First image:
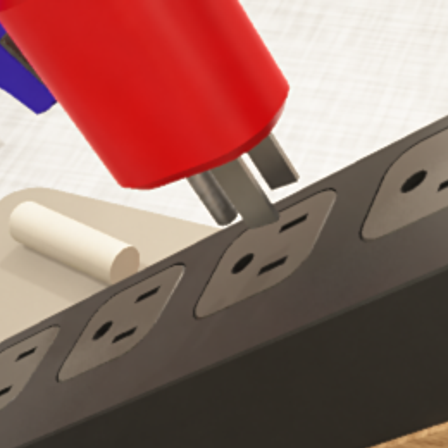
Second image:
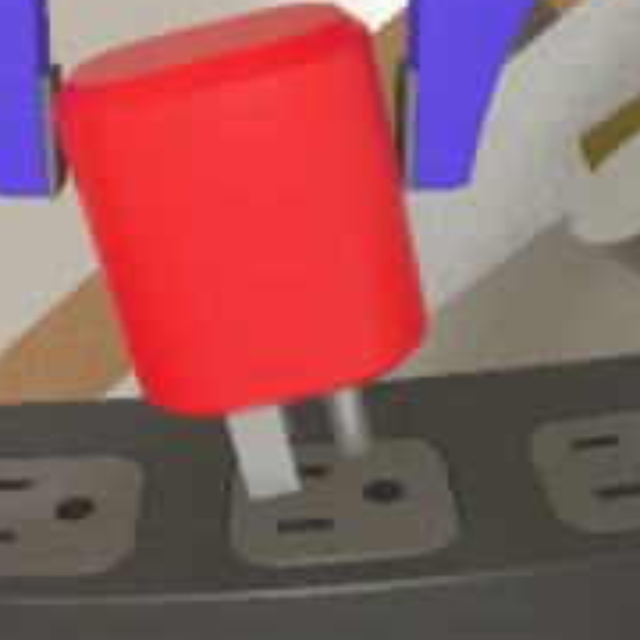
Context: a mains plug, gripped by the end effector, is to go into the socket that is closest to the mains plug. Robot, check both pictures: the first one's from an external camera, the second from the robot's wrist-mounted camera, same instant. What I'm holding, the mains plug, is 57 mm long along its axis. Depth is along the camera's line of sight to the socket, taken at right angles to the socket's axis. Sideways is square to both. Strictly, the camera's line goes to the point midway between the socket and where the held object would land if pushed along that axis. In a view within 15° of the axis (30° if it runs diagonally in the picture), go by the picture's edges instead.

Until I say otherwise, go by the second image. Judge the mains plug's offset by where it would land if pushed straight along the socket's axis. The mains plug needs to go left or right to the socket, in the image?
Right

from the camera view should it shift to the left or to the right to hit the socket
to the right

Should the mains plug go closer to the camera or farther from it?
Farther

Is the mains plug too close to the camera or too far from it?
Too close

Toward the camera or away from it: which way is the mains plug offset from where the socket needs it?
Toward

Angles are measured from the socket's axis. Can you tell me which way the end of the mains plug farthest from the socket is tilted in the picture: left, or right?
Left

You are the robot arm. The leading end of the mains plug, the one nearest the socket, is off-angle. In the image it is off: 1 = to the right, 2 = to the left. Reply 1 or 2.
1

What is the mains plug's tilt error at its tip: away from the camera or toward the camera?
The tip is off by 1.9° away from the camera.

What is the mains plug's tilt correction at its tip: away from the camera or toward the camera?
The tip needs 1.9° toward the camera.
